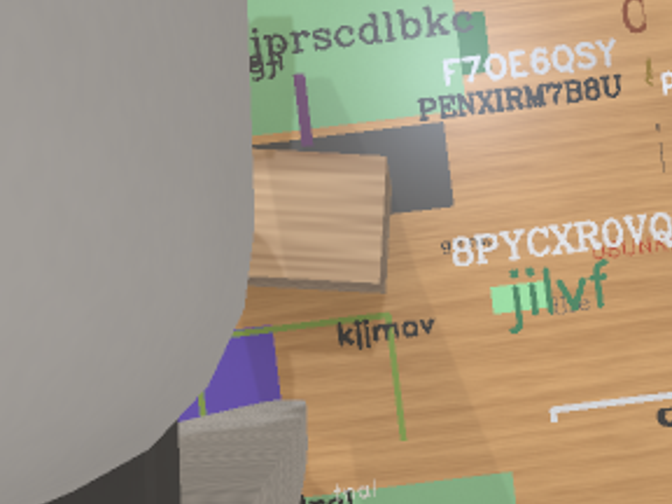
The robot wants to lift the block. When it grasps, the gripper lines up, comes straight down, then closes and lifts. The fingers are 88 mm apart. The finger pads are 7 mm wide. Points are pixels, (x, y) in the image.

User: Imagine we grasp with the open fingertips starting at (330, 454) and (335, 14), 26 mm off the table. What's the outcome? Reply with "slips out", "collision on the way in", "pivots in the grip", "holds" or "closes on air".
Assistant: holds
